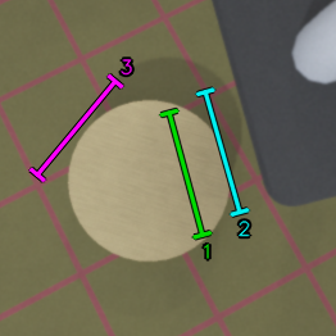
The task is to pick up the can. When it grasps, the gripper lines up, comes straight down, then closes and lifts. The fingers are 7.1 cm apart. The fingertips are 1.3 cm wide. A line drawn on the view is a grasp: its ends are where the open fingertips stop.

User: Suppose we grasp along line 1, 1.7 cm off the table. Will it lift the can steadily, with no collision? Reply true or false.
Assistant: false
